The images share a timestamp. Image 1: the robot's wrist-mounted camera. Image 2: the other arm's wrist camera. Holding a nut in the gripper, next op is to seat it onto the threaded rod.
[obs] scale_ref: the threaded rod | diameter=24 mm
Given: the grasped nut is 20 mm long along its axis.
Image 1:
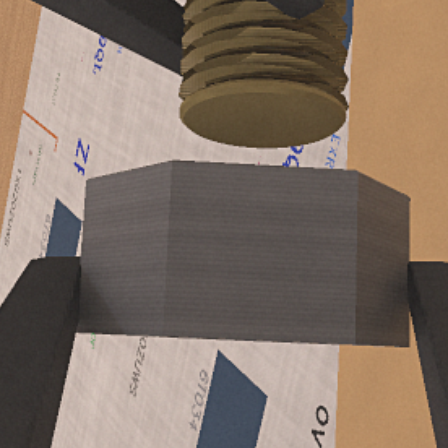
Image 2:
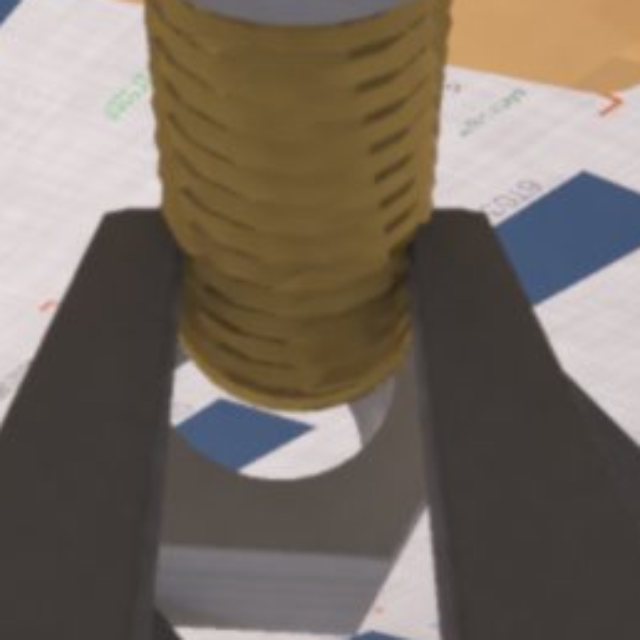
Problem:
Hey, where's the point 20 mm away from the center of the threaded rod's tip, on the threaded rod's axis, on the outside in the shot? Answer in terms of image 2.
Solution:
(296, 417)
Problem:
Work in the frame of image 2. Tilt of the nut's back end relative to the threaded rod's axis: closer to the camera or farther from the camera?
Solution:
farther
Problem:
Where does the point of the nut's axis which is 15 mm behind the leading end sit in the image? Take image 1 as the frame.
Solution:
(245, 298)
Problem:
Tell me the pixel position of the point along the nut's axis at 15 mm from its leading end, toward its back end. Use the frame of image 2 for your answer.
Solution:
(256, 426)
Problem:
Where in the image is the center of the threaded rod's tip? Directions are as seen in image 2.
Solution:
(297, 307)
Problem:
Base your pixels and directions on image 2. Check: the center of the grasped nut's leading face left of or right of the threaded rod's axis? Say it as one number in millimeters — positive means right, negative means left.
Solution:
-2.3
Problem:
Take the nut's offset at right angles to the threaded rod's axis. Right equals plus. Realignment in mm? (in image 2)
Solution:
2.3 mm
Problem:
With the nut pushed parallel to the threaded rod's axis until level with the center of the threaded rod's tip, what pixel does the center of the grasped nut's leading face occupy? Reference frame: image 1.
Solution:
(251, 126)
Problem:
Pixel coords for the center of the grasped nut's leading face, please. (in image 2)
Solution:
(273, 360)
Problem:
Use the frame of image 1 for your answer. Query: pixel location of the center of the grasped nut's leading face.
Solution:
(249, 187)
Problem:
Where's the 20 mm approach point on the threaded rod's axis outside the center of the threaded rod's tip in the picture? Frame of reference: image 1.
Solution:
(259, 265)
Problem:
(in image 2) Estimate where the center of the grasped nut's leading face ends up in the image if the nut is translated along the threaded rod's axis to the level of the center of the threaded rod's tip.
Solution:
(273, 309)
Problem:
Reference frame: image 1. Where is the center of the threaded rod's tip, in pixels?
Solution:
(262, 122)
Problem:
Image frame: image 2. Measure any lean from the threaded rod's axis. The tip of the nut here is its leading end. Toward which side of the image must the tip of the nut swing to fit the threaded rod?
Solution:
Left
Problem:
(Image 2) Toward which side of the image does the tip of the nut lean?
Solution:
Right
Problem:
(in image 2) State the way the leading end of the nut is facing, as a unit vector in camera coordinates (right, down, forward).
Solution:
[0.13, -0.65, -0.75]
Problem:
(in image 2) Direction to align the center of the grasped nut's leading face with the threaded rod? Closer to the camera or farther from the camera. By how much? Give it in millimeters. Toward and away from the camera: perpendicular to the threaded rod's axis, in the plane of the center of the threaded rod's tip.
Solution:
0.2 mm farther
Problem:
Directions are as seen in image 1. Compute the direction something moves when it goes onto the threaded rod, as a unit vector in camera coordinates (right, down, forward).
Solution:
[0.03, -0.93, 0.37]
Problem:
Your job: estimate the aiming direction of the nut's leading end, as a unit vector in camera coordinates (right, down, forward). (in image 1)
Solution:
[0.04, -0.97, 0.22]
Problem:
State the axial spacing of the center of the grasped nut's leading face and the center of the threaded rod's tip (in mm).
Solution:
8.8
